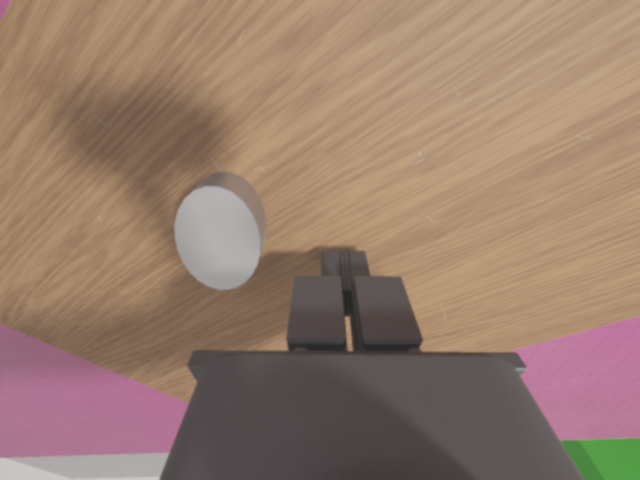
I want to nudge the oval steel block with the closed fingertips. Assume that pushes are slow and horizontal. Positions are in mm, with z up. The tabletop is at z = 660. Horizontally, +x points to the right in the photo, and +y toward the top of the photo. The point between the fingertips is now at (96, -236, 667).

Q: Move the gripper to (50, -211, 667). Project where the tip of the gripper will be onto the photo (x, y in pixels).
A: (246, 223)

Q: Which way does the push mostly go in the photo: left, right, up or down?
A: left

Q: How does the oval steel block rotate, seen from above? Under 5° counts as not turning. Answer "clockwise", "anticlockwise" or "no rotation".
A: anticlockwise

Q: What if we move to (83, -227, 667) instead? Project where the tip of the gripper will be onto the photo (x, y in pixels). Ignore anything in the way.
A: (317, 250)
